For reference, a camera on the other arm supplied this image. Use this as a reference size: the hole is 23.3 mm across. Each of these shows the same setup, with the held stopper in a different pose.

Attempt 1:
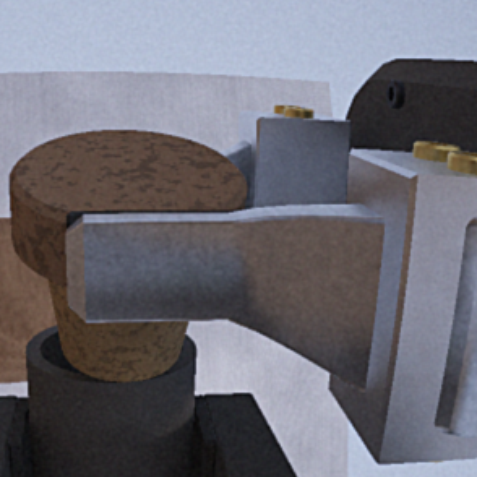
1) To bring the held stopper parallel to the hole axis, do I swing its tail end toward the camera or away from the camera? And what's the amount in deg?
16° away
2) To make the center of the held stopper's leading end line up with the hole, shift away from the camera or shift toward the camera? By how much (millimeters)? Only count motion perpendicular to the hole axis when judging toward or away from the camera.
5 mm away
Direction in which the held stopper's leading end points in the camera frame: [-0.02, 0.77, 0.63]

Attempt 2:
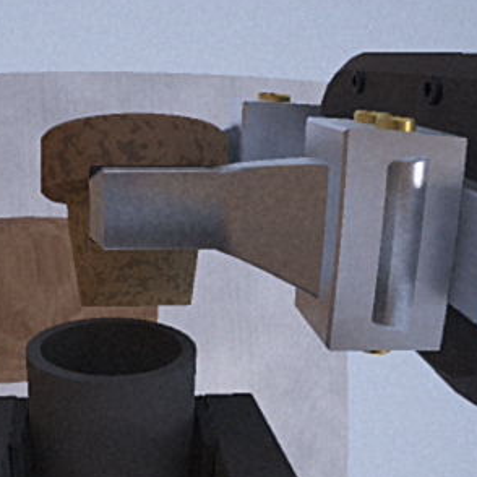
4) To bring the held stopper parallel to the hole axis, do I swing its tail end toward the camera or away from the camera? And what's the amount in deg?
18° toward
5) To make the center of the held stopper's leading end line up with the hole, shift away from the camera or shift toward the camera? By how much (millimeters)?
6 mm toward
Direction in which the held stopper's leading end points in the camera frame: [0.01, 1.00, 0.09]

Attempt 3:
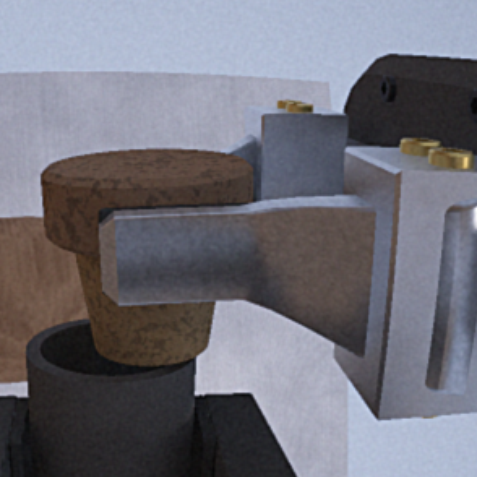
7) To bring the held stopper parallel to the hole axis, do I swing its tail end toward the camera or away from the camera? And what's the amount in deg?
1° away
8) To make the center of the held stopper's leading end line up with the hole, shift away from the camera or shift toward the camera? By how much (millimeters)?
0 mm
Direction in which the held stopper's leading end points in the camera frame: [0.05, 0.91, 0.42]

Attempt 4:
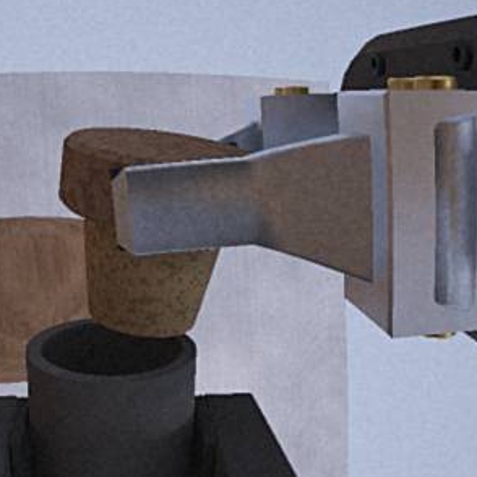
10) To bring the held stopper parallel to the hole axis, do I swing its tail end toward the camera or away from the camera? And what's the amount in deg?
4° away
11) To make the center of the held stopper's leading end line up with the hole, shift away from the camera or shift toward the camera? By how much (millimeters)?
7 mm toward
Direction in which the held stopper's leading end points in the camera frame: [-0.11, 0.88, 0.46]

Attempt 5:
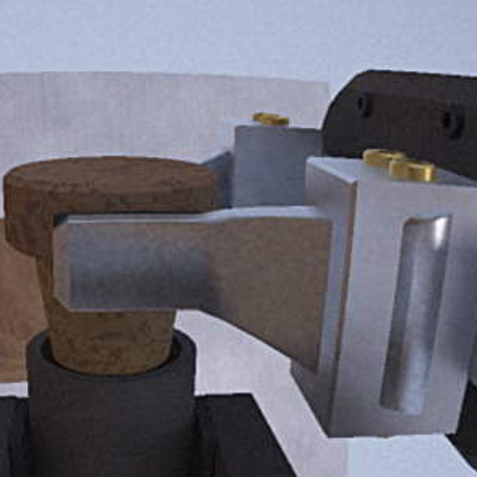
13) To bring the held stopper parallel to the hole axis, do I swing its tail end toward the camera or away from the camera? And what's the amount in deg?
0°
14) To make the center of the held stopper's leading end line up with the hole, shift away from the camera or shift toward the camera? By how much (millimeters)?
2 mm away
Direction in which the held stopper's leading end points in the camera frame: [0.01, 0.92, 0.40]

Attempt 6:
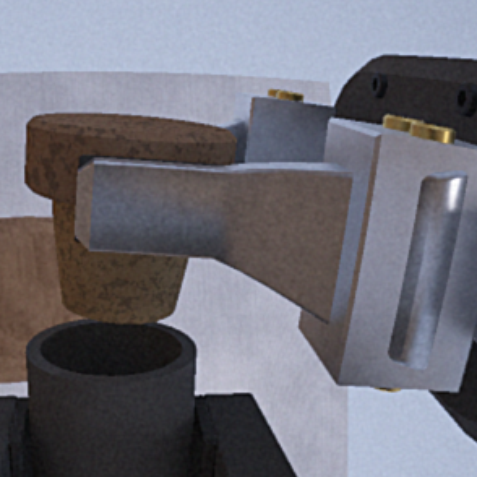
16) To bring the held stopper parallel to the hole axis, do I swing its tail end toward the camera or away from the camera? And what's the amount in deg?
1° away
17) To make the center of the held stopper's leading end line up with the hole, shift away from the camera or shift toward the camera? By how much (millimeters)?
2 mm toward
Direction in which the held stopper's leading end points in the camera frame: [-0.06, 0.91, 0.41]

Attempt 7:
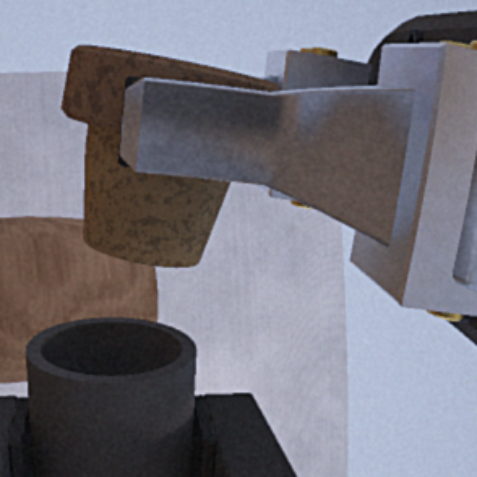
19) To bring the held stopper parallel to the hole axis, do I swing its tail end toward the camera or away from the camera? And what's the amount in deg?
0°
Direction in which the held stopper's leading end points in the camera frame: [-0.18, 0.90, 0.39]

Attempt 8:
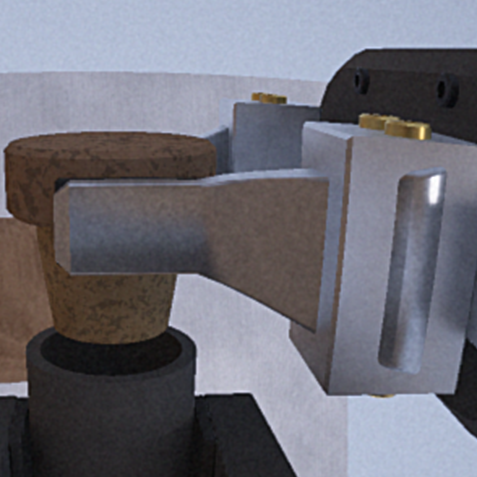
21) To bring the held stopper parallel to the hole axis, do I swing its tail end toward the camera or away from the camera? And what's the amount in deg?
0°
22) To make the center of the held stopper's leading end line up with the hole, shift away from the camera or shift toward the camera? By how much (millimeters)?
0 mm
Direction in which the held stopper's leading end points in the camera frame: [0.01, 0.92, 0.40]
